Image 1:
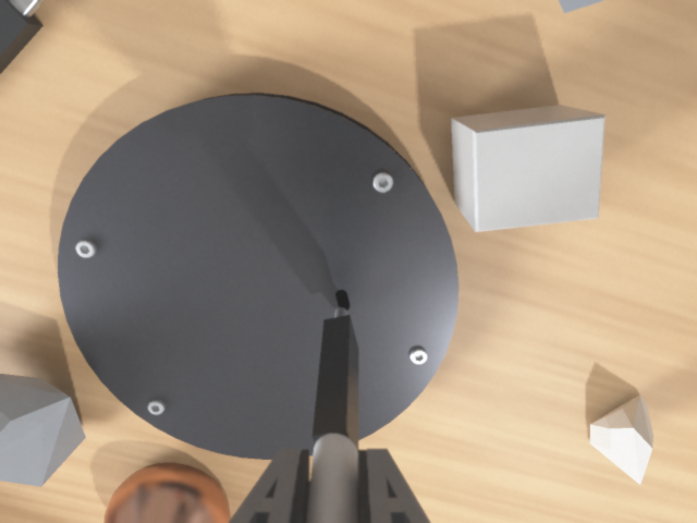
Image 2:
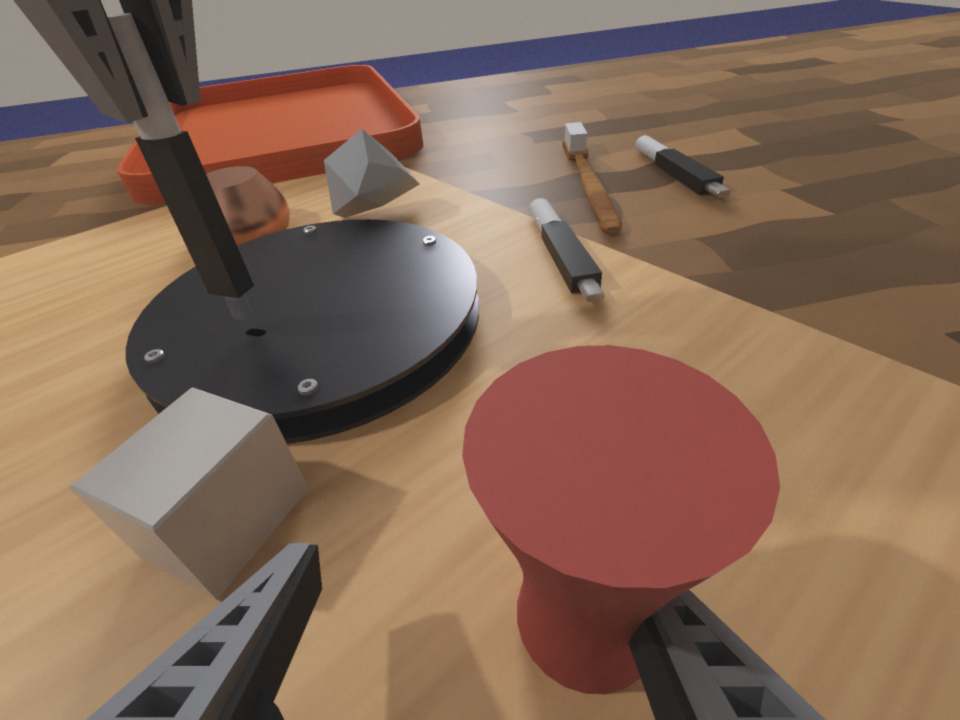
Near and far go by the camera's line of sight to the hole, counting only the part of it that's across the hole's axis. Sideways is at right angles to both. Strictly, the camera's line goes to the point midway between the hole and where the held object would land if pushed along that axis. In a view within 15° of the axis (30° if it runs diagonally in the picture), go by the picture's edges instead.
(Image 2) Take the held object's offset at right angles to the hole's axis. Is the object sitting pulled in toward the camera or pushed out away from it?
Pushed out away from the camera, 2.6 mm.

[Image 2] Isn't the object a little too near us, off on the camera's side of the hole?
No

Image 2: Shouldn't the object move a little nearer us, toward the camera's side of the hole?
Yes

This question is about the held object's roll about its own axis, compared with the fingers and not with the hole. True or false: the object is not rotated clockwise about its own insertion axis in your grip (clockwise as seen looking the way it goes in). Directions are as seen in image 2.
True

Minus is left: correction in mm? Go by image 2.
1.2 mm

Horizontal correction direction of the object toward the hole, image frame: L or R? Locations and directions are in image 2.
R

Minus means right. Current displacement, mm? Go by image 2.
1.2 mm
